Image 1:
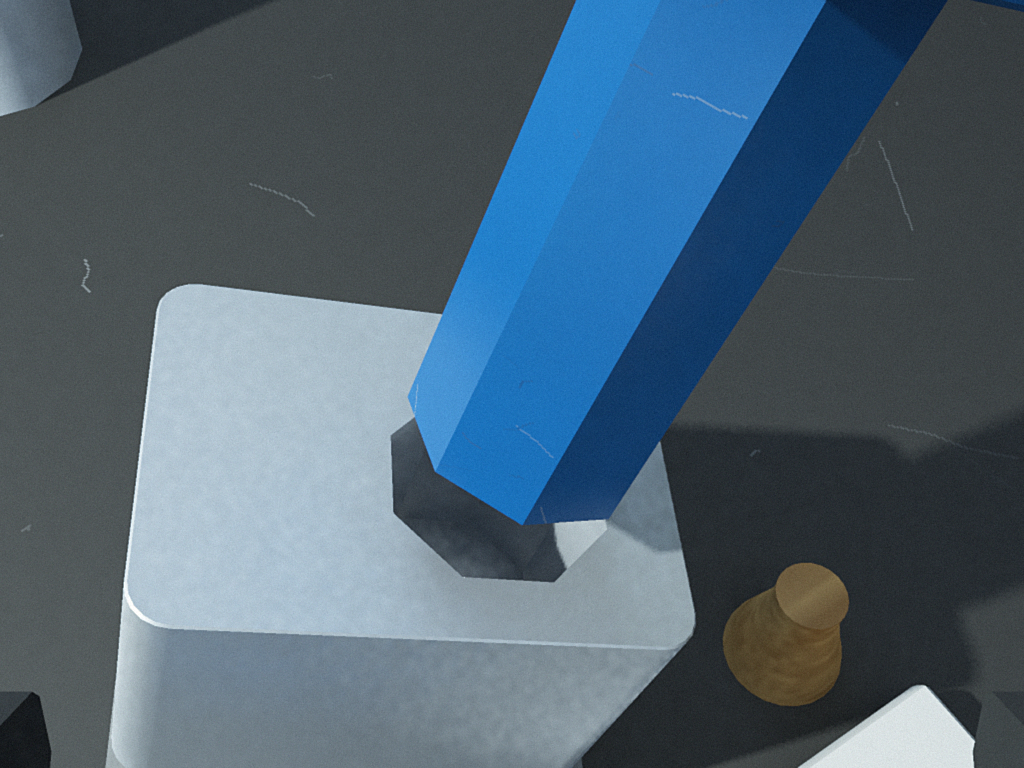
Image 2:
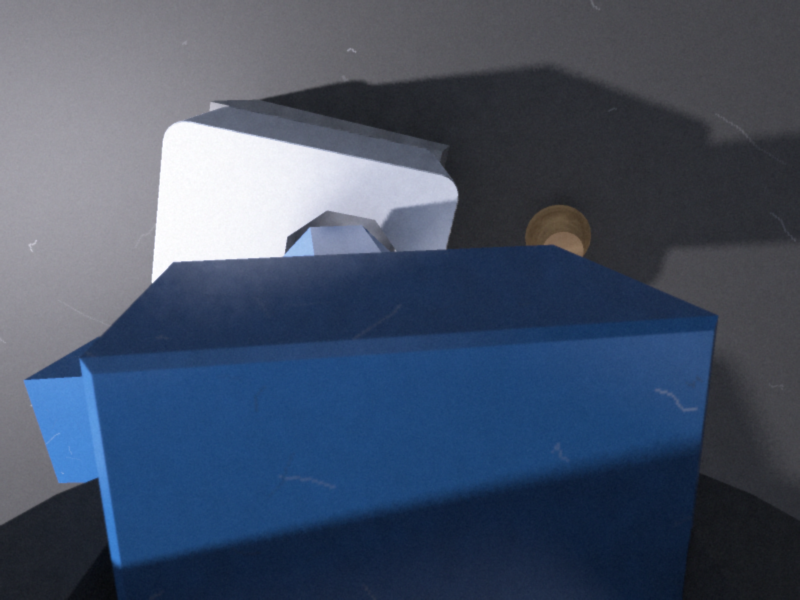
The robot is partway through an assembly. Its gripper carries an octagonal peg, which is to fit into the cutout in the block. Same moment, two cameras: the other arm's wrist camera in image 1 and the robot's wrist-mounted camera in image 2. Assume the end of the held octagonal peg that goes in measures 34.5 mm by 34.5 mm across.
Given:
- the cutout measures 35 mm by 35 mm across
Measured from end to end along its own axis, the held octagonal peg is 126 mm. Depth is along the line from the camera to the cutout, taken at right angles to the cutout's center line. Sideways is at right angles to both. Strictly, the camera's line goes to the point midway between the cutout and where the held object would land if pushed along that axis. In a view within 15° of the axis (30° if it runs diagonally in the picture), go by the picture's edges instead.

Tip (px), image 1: [525, 430]
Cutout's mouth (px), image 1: [499, 482]
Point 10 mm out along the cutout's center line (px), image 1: [517, 447]
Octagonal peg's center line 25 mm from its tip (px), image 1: [590, 310]
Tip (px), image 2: [338, 286]
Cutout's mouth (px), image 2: [340, 270]
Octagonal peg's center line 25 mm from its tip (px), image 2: [345, 310]
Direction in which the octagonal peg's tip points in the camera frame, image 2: [-0.17, -0.25, 0.95]
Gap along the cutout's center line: 15 mm
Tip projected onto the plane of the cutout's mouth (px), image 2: [340, 270]
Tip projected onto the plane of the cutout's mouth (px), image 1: [498, 482]
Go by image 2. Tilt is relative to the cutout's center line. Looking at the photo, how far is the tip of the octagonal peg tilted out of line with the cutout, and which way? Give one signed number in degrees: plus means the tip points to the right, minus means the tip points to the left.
-5°
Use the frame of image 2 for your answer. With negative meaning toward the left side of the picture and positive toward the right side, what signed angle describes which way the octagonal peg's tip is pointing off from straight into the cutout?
-5°
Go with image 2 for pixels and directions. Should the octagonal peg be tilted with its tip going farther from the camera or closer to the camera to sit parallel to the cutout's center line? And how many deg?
7° closer
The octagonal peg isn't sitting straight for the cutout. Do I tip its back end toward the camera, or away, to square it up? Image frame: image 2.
Away
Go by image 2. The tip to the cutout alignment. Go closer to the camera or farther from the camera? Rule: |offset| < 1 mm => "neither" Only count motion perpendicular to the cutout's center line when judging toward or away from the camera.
neither
